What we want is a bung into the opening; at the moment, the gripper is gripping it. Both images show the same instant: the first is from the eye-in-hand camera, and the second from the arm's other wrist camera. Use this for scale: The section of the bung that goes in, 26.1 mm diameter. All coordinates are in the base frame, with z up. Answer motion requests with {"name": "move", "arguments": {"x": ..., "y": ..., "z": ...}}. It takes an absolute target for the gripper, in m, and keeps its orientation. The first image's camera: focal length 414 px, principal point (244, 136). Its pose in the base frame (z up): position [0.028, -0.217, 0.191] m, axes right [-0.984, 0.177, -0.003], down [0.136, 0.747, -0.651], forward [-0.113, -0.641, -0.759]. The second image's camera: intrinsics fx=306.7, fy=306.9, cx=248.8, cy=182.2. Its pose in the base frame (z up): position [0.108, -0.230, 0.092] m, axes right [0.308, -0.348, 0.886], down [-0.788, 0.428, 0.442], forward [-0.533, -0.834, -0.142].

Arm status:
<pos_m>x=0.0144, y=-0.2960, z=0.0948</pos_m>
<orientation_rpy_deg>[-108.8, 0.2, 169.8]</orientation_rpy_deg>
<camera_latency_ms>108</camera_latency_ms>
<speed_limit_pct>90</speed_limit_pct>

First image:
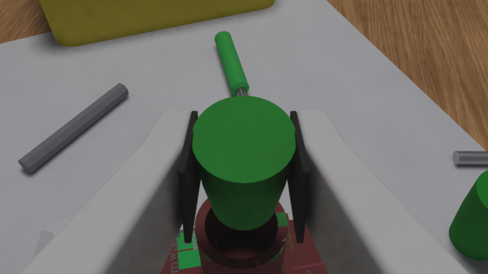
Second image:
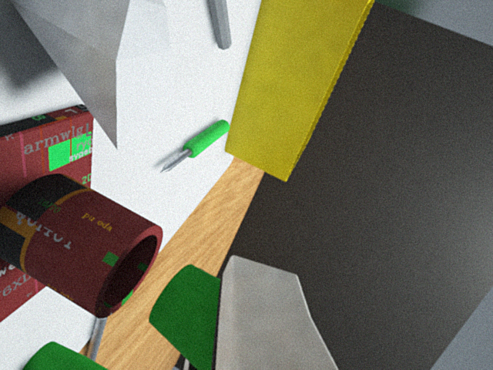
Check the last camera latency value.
108 ms

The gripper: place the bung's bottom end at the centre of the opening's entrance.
{"name": "move", "arguments": {"x": 0.0156, "y": -0.2952, "z": 0.0794}}
